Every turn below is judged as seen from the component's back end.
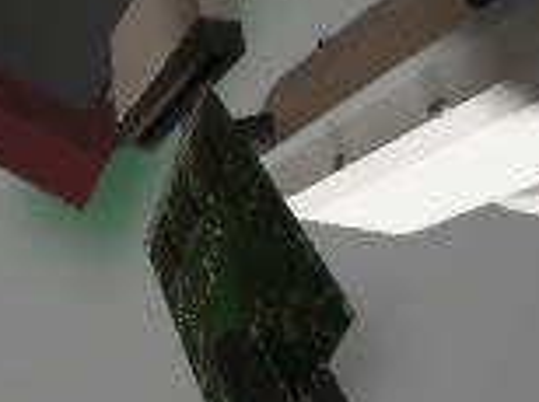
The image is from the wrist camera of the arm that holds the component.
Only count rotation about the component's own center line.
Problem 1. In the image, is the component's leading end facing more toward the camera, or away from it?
Away
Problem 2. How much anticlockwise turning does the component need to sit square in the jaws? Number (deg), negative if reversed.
9
